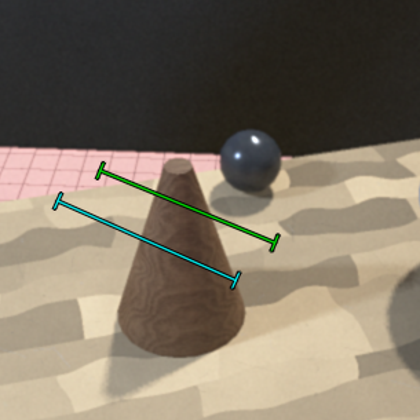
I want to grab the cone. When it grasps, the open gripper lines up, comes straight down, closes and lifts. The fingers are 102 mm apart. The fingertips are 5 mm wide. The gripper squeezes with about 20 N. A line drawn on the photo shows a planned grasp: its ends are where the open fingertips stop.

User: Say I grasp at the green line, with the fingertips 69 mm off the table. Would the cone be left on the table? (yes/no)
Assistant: no
